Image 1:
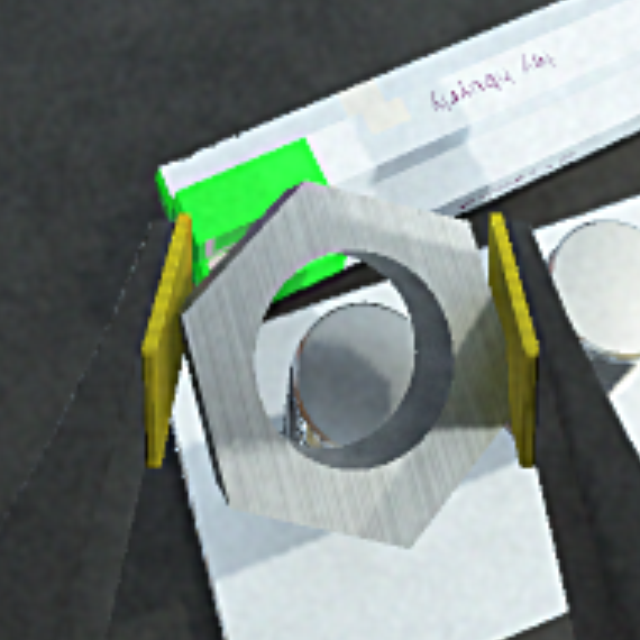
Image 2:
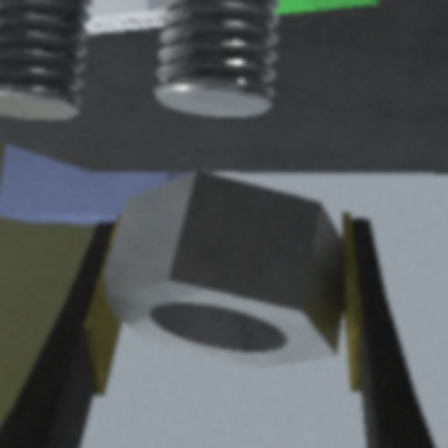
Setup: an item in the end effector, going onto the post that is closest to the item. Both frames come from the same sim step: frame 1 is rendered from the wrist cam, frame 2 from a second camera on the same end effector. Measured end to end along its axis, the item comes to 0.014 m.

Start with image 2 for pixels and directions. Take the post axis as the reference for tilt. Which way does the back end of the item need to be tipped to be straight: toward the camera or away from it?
The back end needs to be tipped away from the camera.
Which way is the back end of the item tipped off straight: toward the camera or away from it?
The back end is tipped toward the camera.
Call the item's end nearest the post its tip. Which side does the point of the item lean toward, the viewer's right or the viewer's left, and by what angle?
The viewer's right, 8°
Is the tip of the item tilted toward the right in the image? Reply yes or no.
yes
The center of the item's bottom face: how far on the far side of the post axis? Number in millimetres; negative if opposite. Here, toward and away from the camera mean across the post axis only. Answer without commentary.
-2
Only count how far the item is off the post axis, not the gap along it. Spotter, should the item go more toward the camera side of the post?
No
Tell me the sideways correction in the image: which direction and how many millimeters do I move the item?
Left, 5 mm
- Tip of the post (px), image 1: [366, 375]
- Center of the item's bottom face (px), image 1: [327, 348]
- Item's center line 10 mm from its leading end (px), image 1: [347, 354]
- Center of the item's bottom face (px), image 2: [241, 225]
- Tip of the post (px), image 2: [213, 103]
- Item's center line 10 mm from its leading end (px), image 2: [224, 300]
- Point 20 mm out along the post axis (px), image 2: [200, 255]
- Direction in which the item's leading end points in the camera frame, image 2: [0.16, -0.84, 0.51]
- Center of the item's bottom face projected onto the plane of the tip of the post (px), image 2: [251, 103]
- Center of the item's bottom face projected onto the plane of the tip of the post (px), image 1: [317, 391]
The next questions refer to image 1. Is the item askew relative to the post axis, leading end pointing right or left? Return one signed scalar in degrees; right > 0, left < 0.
-6
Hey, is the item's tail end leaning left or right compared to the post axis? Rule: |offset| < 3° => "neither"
Right
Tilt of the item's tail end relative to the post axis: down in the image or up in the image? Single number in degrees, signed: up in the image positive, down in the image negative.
-18
